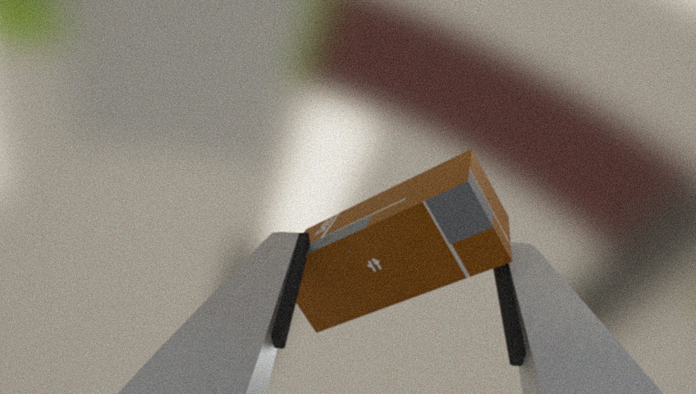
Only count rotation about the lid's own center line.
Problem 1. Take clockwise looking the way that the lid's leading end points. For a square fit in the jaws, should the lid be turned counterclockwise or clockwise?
clockwise

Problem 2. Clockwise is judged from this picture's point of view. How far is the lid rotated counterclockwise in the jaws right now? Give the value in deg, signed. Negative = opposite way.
31.7

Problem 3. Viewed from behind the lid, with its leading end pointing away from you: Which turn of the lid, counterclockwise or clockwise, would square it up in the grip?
clockwise

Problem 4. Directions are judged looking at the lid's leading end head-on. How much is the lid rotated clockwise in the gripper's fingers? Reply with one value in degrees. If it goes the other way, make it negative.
31.7
